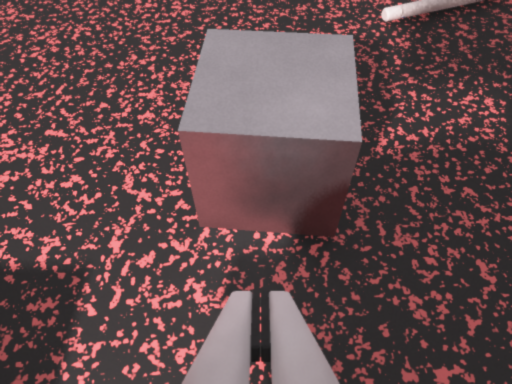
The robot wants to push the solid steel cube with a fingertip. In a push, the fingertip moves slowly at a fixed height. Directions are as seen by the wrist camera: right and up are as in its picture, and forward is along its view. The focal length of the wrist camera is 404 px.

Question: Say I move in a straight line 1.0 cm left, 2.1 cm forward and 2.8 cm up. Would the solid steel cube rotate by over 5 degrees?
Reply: Yes.
